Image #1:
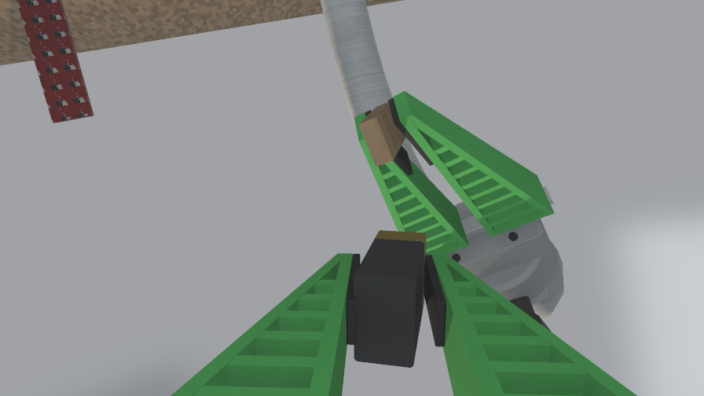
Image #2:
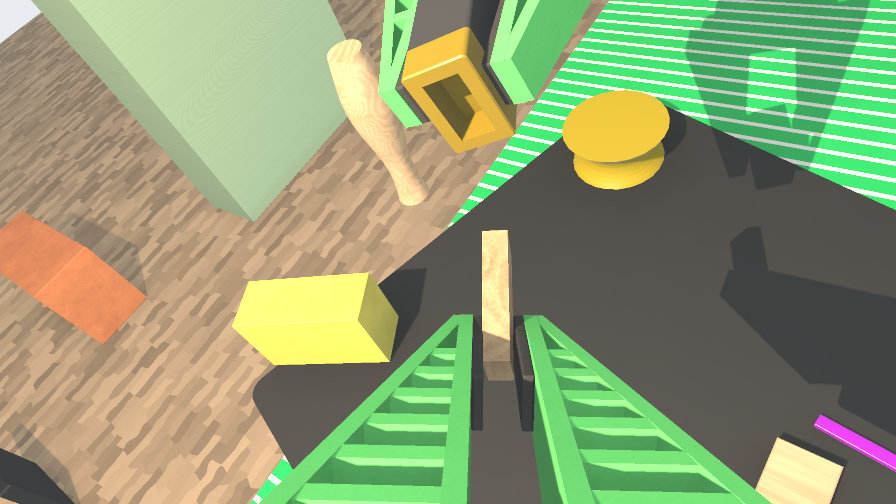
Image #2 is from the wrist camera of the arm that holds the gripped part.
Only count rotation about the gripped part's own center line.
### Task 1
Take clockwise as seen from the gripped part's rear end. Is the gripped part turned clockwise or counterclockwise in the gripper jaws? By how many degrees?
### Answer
6.6° counterclockwise
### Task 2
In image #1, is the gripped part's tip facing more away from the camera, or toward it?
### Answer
Toward
